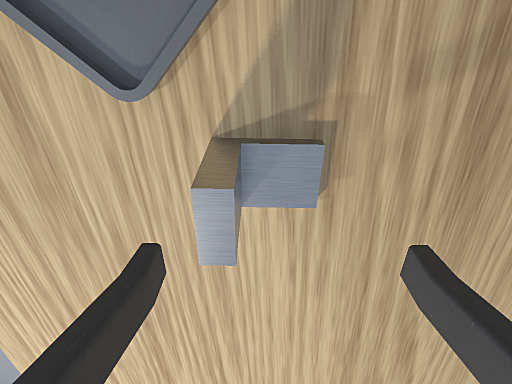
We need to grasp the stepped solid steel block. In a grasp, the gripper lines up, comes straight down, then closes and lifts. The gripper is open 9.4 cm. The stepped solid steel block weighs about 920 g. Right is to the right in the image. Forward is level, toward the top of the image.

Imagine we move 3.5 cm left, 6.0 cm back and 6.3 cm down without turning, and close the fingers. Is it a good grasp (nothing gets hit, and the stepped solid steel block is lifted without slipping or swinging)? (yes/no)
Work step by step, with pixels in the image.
Open fingertips: (151, 260) and (289, 261)
Their height above the table: 5.4 cm
Way in: clear.
Between the pads: nothing. They close 0.7 cm to the side of it.
Answer: no

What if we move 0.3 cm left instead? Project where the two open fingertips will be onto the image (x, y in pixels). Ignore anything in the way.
(157, 259) and (397, 261)

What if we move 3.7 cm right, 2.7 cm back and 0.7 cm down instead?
(258, 294) and (464, 296)
